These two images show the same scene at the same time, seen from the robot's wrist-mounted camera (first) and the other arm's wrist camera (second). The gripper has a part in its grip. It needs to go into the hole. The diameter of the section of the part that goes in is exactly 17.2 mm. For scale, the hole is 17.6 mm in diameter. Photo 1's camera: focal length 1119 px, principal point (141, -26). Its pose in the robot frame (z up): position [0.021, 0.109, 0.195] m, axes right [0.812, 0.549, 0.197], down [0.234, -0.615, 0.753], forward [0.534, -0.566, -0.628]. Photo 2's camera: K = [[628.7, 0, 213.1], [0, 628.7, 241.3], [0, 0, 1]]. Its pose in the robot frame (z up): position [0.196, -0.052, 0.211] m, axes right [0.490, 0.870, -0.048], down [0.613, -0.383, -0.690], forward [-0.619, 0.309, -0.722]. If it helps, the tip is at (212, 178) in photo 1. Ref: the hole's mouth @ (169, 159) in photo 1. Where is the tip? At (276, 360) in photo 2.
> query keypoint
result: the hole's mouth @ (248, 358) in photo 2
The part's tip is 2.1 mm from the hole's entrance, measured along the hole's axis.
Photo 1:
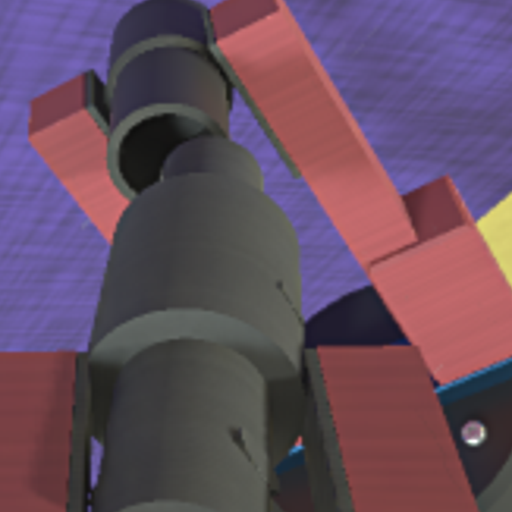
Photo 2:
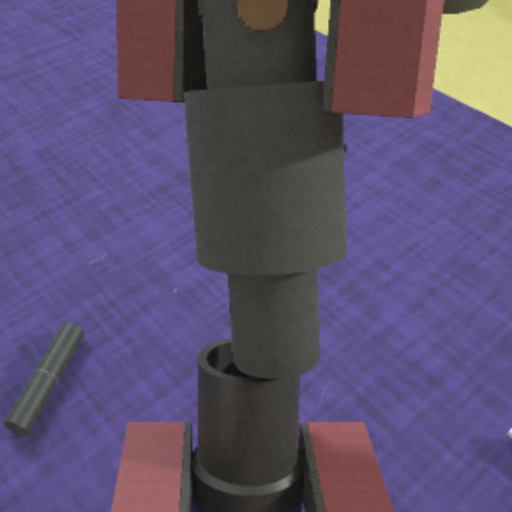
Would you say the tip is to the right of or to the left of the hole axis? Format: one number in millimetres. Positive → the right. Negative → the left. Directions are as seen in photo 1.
7.2
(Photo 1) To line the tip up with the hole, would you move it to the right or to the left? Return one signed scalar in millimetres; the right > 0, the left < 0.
-7.2
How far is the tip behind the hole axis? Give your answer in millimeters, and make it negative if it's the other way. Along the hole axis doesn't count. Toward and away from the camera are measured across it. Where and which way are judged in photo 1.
2.6
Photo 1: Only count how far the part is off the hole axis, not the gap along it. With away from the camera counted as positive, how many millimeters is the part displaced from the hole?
2.6 mm
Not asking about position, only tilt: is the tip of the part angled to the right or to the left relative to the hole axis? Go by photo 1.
Right
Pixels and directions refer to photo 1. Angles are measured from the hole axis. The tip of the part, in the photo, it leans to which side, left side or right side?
right
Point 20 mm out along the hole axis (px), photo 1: (168, 226)
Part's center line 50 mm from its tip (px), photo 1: (193, 386)
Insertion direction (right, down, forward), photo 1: [0.03, -0.36, 0.93]
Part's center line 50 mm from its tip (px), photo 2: (262, 102)
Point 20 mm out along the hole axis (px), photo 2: (250, 265)
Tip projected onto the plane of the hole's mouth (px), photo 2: (276, 370)
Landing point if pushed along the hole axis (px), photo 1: (211, 172)
